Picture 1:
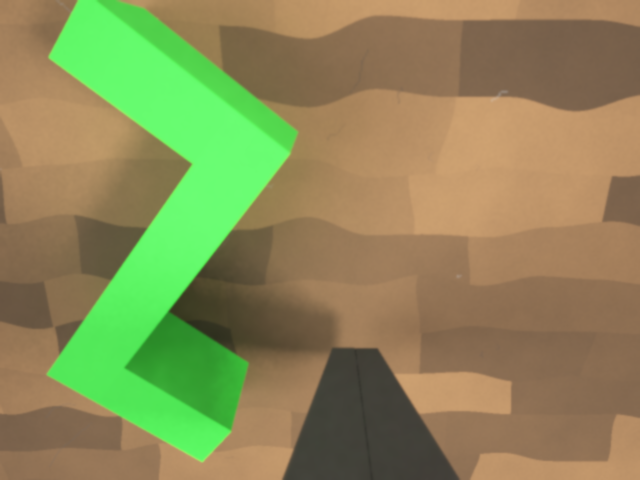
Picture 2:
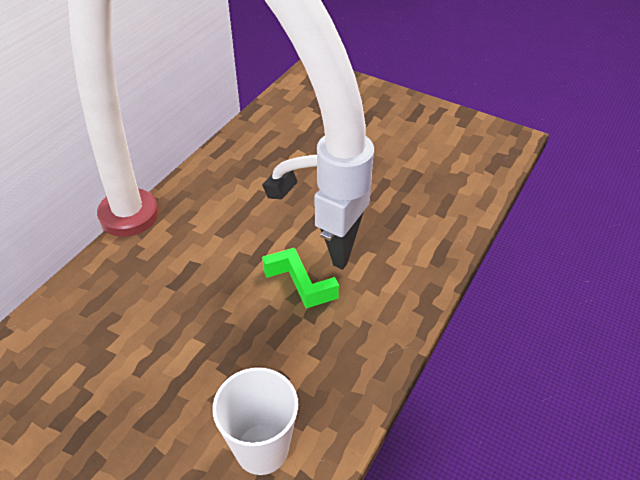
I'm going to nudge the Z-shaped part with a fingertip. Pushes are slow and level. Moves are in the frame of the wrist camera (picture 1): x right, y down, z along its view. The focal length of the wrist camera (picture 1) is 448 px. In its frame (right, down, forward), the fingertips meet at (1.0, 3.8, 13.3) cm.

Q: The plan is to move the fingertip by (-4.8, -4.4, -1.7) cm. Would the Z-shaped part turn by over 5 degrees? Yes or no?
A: Yes

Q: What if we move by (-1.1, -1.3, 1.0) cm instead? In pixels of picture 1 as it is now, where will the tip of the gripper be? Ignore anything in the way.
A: (317, 316)
